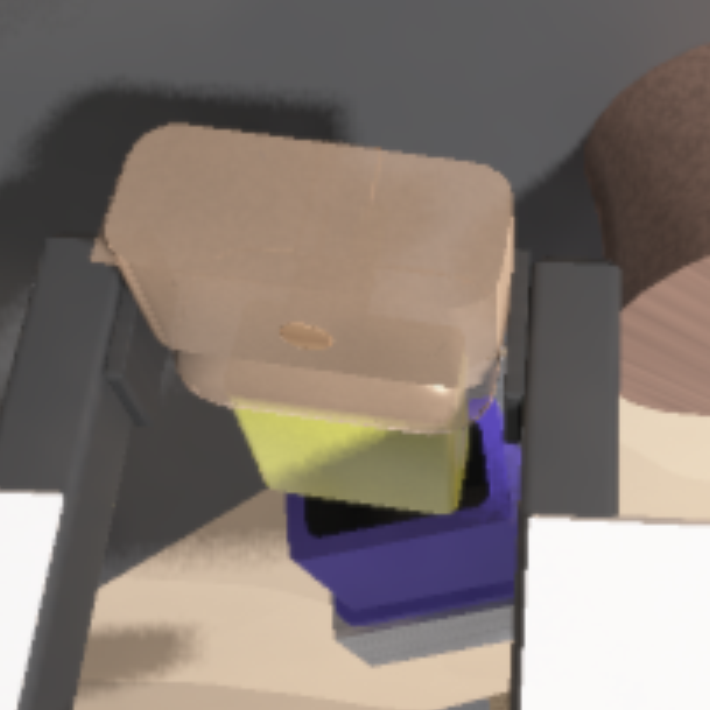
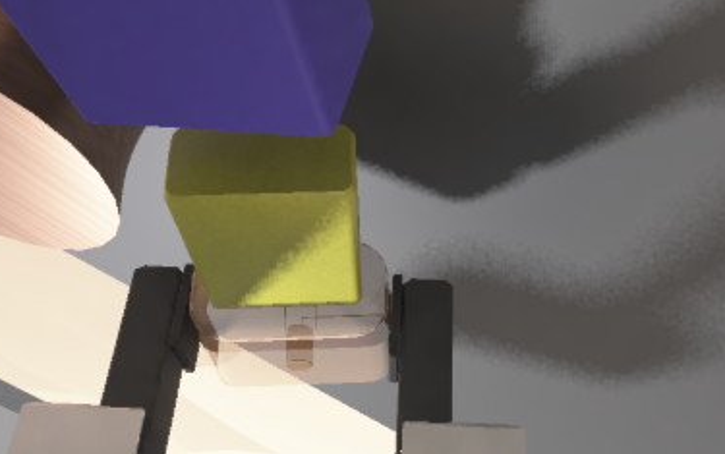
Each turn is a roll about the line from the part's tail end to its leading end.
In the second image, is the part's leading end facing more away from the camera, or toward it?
Toward
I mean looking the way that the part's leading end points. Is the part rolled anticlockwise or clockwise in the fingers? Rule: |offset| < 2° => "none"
Clockwise
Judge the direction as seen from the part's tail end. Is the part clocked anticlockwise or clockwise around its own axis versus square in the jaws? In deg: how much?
Clockwise, 6°
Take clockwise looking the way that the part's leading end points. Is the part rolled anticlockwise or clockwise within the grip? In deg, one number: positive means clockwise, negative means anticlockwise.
+6
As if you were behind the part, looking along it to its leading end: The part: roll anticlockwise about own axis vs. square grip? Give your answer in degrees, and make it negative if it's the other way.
-6
